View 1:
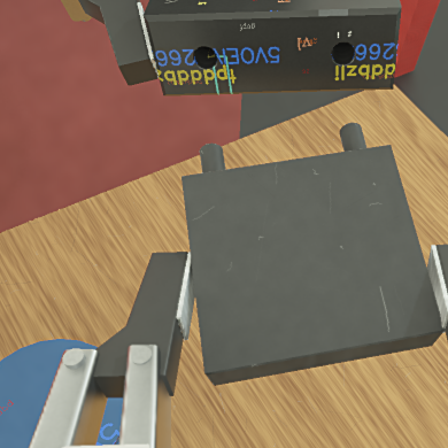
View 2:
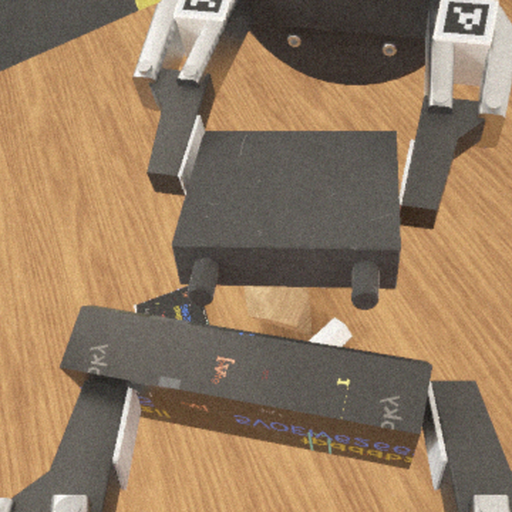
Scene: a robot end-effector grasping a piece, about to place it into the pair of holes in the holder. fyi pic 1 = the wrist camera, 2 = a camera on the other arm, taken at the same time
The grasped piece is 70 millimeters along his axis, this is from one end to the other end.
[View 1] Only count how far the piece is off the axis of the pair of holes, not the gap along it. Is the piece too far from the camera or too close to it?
Too far from the camera, by 14.3 mm.
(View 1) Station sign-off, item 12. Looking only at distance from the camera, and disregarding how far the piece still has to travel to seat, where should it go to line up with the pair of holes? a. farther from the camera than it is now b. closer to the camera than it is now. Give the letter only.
b
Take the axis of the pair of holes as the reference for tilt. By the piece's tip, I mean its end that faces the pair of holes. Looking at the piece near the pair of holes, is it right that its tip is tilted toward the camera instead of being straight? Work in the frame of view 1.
Yes
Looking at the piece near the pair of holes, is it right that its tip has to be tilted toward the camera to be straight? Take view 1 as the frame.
No
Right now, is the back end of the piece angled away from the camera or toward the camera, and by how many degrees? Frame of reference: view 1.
Away from the camera, 18 degrees
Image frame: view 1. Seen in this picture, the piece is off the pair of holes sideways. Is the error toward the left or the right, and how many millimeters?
Toward the right, 3.0 mm
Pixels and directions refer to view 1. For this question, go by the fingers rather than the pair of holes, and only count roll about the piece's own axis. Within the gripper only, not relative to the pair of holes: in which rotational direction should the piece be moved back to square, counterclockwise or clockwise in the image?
Counterclockwise
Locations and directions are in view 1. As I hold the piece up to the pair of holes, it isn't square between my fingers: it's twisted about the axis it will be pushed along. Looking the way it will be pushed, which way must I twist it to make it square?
Counterclockwise
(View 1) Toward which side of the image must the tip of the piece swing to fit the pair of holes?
Right
